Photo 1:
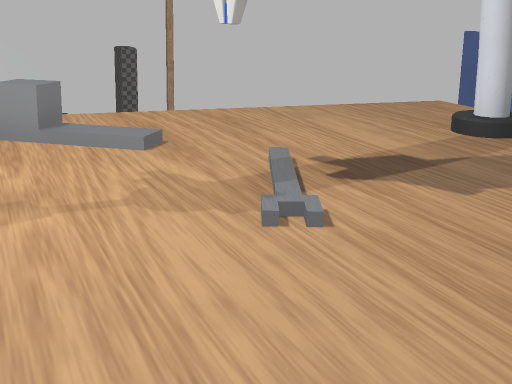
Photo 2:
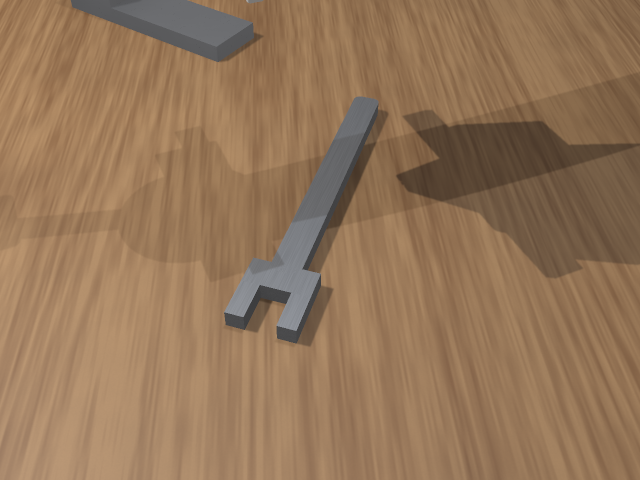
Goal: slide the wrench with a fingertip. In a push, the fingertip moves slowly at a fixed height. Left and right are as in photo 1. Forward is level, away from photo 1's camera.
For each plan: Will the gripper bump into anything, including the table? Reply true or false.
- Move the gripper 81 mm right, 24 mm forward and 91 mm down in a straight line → false
